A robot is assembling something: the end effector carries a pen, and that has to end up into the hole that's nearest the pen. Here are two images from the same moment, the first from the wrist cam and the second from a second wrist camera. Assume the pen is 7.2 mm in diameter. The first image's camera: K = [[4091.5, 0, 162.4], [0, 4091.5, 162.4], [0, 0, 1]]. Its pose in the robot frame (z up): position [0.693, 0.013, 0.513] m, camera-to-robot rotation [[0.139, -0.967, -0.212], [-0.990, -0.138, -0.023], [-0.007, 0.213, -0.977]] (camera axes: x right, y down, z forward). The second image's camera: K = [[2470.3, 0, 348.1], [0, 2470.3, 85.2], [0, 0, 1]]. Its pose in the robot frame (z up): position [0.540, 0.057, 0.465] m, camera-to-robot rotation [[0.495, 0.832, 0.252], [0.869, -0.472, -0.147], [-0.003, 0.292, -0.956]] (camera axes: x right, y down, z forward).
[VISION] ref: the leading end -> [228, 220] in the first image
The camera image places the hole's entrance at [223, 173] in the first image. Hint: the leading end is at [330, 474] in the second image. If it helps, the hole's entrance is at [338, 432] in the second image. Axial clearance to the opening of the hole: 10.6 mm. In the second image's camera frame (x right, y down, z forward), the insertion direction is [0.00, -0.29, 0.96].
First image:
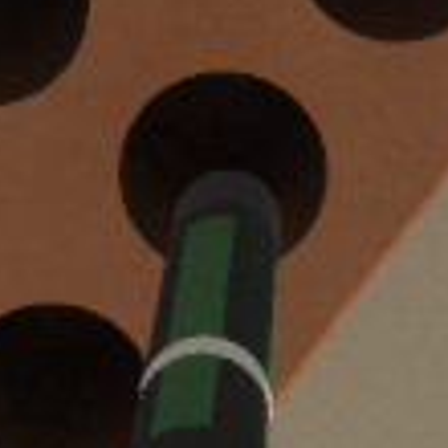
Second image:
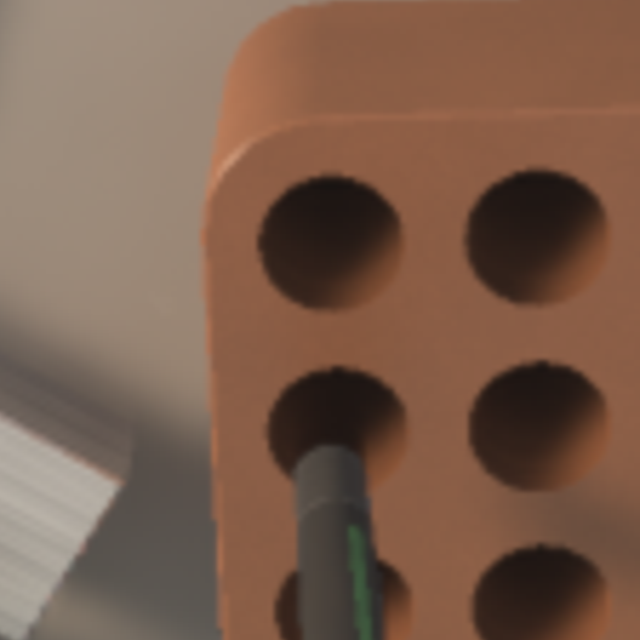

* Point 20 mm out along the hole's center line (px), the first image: [225, 240]
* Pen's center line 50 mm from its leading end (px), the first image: [205, 393]
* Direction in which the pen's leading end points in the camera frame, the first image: [0.04, -0.18, 0.98]
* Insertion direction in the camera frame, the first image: [0.01, -0.21, 0.98]
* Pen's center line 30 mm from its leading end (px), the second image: [343, 631]
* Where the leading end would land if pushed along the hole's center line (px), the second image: [331, 428]
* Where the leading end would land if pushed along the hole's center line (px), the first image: [226, 185]
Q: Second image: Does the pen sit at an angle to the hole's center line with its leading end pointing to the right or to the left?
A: Left
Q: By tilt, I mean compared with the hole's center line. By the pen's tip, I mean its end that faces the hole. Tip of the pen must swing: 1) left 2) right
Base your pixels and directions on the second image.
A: 2
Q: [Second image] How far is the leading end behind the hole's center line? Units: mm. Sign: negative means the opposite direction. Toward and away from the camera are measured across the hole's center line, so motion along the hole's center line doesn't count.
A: -0.5
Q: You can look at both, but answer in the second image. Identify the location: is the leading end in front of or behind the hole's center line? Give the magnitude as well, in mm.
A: In front, 0.5 mm
